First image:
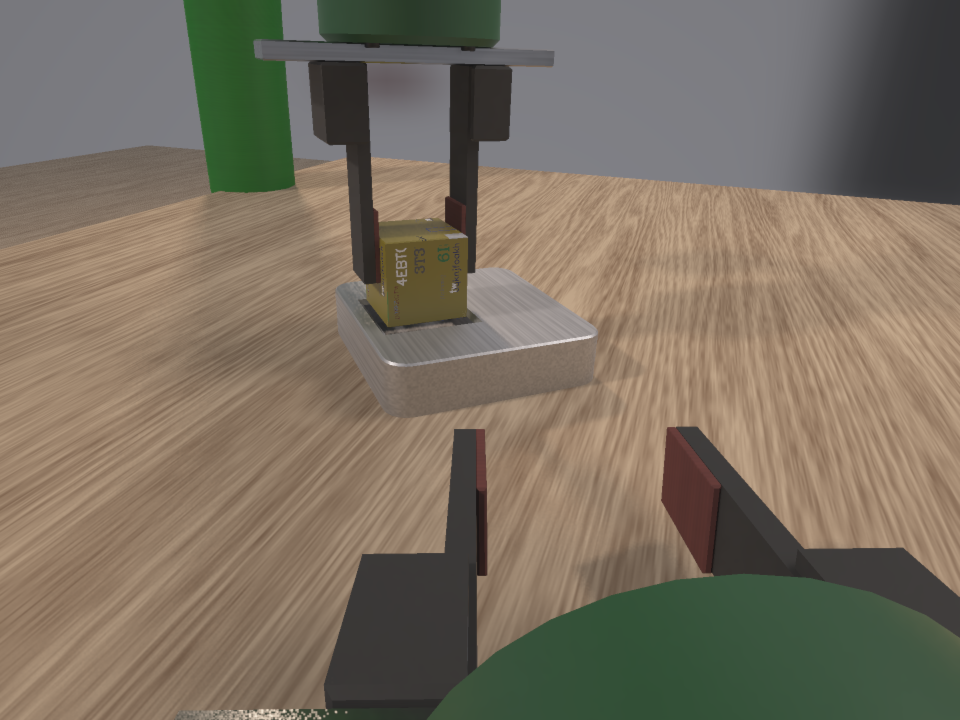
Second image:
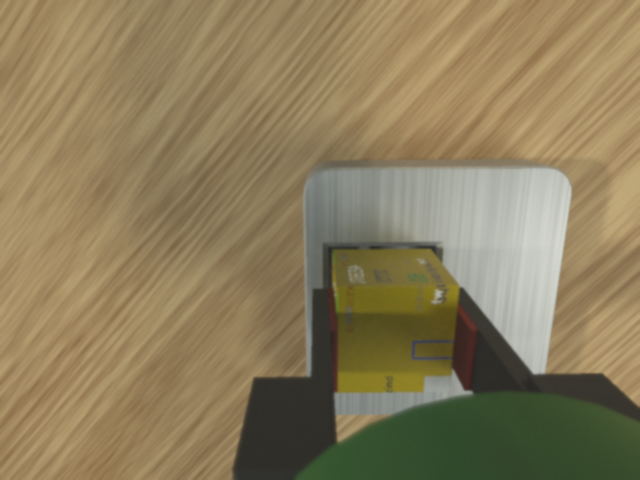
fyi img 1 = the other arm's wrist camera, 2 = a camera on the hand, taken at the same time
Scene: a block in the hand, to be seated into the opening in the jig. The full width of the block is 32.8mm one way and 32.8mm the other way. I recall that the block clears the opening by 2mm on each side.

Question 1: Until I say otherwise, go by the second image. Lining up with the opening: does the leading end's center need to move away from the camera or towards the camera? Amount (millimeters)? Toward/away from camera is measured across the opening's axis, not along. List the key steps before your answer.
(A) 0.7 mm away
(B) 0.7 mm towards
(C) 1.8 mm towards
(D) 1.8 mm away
The second image: leading end at (379, 294), opening at (381, 298)
The first image: leading end at (415, 308), opening at (418, 310)
Let g be the gap along the axis, d the offset away from the second image's camera, and s the offset to the right in the second image
s ≈ -0.1 mm
In the second image it looks -1.5 mm out along the axis: 0.42 g + 0.91 d = -1.5
In the first image it looks 0.7 mm out along the axis: 0.93 g - 0.29 d + 0.22 s = 0.7
Solving: g = 0.2 mm, d = -1.8 mm
=> D

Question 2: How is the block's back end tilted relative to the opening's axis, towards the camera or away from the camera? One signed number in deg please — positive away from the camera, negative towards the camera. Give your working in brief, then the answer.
Leading end at (379, 294)
30 mm back along its center line: (393, 335)
If it were straight, that would be at (394, 336)
The difference has a component of 0.3 px towards the camera
At about 3.17 px/mm, that's 0.3 / 3.17 = 0.1 mm
Its back end leans asin(0.1 / 30) = 0° that way
=> 0
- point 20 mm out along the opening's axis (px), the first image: (417, 263)
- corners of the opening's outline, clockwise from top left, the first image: (363, 300), (443, 291), (476, 320), (387, 332)
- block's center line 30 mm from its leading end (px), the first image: (413, 237)
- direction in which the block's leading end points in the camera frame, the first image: [-0.03, 0.90, 0.43]
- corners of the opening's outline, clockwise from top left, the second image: (328, 248), (437, 247), (431, 345), (328, 346)
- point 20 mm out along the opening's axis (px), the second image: (390, 324)
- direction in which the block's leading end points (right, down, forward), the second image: [-0.01, -0.28, 0.96]
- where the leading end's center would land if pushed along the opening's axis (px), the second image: (379, 294)
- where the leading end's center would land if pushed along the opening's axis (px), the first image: (415, 309)
